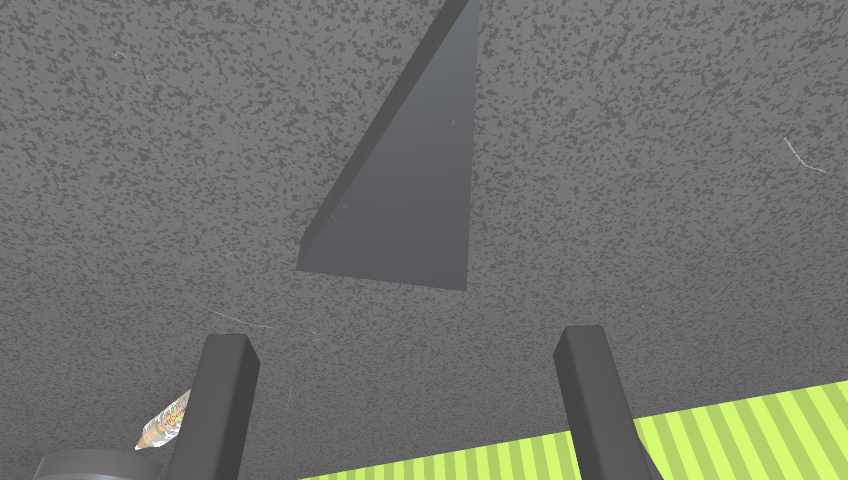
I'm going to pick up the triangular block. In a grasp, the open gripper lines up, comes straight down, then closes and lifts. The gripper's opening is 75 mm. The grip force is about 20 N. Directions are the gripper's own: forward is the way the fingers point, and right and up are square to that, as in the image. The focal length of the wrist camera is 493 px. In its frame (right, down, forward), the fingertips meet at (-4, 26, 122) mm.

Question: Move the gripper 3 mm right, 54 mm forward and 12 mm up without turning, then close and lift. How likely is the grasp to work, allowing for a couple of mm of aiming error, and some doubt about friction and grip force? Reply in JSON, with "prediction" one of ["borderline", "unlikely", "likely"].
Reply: {"prediction": "borderline"}

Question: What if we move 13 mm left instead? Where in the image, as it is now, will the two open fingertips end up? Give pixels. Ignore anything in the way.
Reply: (199, 350) and (504, 342)

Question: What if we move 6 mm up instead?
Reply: (248, 336) and (562, 328)

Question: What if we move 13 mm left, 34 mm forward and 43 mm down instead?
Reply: (264, 325) and (474, 320)

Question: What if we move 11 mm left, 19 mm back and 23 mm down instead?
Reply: (217, 463) and (511, 453)

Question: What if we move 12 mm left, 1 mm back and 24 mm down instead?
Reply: (230, 397) and (497, 389)

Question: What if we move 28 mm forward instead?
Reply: (274, 259) and (536, 254)

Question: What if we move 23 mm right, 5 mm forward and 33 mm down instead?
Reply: (360, 385) and (603, 378)
